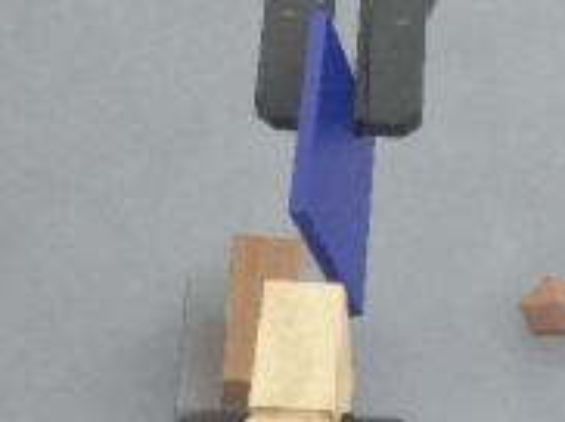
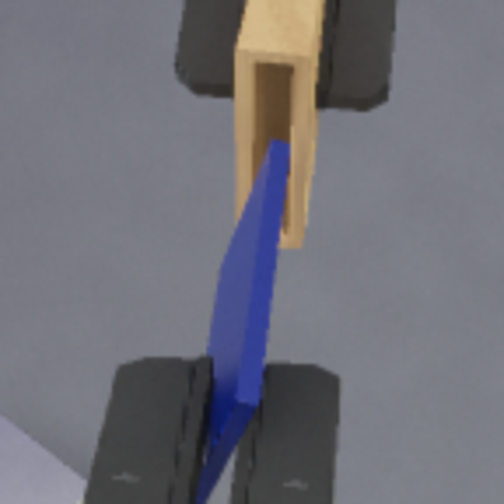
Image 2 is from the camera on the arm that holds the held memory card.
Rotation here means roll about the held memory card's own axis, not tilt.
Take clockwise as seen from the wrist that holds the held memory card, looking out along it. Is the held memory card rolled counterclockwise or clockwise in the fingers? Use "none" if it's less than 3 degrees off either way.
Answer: Clockwise
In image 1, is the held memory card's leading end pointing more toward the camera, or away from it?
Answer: Toward
